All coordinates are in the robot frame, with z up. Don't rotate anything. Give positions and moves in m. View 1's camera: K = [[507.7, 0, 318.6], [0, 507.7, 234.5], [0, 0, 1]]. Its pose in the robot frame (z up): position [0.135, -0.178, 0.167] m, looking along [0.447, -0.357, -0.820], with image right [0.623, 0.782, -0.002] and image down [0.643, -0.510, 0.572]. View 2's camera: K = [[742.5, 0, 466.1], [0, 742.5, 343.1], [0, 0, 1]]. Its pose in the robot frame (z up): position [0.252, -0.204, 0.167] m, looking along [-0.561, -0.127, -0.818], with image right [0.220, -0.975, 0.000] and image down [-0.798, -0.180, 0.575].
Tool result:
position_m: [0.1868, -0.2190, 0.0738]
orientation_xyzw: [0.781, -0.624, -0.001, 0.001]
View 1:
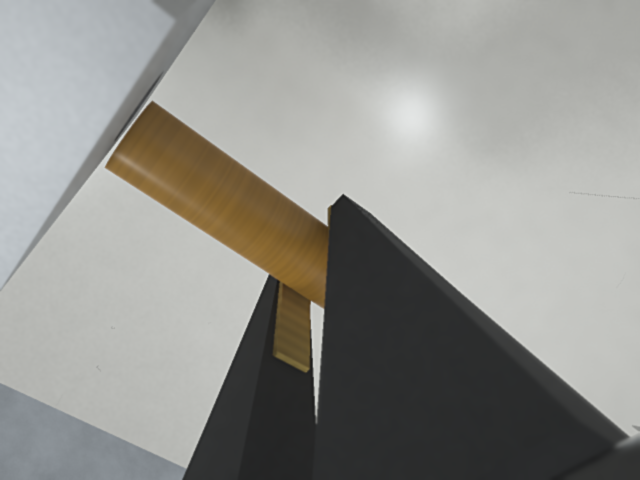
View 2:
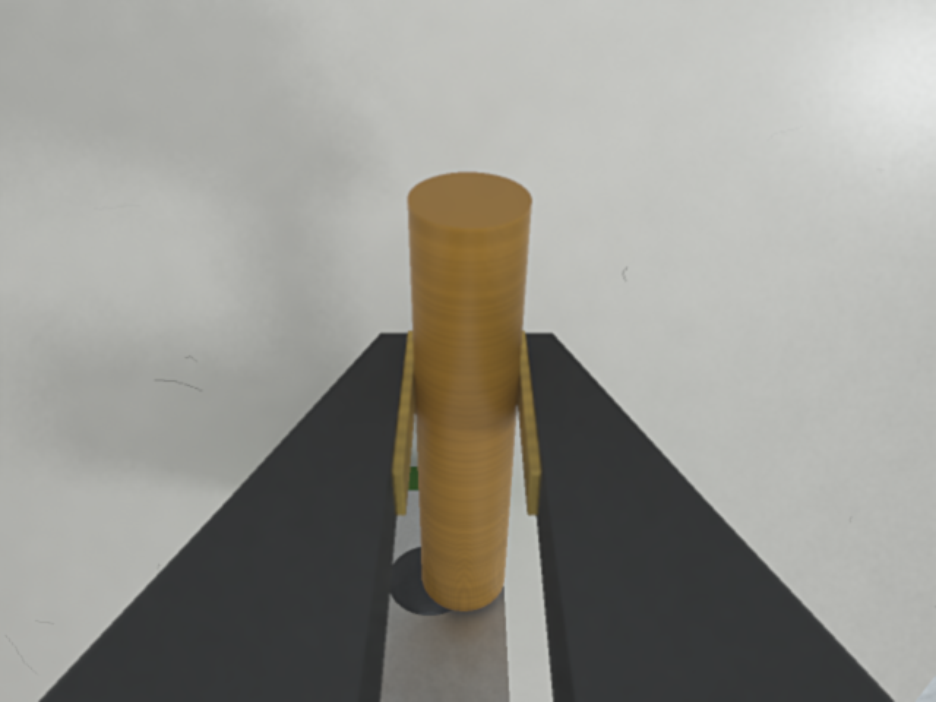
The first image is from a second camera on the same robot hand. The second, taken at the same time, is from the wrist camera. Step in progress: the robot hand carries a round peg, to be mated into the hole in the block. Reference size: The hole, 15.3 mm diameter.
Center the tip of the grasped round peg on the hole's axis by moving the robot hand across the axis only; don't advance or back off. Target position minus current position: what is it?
[-0.0012, 0.0060, 0.0003]
